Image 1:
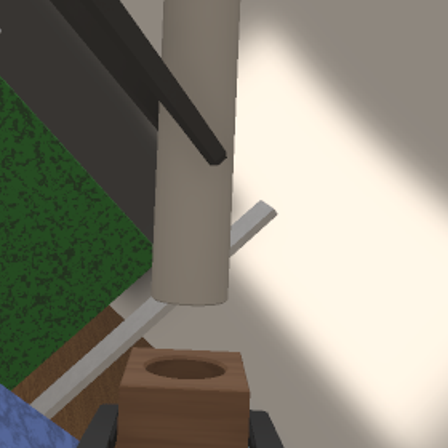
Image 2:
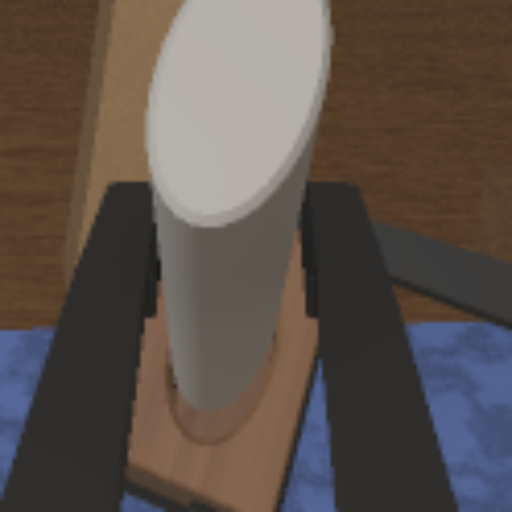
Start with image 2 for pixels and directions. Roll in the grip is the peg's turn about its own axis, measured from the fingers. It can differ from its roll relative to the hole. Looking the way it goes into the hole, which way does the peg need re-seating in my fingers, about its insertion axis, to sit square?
Counterclockwise

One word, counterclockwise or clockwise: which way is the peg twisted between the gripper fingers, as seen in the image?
clockwise
